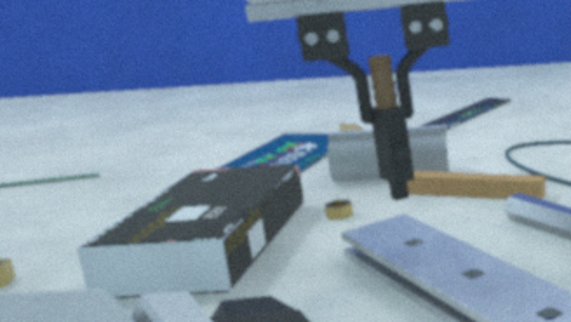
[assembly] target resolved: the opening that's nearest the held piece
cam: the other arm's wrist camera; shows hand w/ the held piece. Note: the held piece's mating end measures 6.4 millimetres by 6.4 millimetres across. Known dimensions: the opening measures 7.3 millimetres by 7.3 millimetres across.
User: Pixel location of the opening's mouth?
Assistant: (413, 242)

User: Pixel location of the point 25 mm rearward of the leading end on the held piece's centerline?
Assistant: (391, 139)

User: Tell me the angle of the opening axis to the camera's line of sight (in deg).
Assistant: 68.1

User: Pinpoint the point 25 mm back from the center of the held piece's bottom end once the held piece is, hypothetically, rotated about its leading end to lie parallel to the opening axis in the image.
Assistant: (394, 139)

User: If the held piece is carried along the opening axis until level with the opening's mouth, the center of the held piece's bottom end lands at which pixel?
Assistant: (404, 236)

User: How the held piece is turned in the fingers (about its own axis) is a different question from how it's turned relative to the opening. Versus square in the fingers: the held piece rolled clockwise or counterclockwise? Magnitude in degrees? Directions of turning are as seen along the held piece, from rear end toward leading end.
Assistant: Hard to tell from this view: probably between 7.0° counterclockwise and 59.0° counterclockwise. A closer look or another angle would help.

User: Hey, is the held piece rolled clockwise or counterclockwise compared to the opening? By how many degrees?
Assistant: Unclear from this view: probably between 13.0° clockwise and 40.0° counterclockwise. A closer look or another angle would help.

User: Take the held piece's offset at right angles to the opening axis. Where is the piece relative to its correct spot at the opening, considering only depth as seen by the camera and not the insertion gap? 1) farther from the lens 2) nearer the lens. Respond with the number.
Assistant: 1

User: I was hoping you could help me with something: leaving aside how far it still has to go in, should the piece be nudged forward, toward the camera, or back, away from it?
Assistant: forward

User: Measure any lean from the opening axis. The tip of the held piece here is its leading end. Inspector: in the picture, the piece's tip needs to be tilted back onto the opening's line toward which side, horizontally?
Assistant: Left

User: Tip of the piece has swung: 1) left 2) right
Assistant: 2

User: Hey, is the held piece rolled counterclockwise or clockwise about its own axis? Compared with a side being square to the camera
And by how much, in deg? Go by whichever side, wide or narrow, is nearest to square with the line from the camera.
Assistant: Unclear from this view: probably between 5.0° clockwise and 47.0° counterclockwise. A closer look or another angle would help.

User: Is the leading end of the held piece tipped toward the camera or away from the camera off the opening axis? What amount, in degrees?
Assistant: 3.7° toward

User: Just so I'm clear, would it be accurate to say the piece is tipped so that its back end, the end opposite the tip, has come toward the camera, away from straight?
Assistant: No

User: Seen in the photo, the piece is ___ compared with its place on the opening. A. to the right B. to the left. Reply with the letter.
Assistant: B

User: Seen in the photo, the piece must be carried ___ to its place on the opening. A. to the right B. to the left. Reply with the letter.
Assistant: A

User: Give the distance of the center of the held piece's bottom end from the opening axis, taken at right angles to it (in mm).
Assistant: 8.8
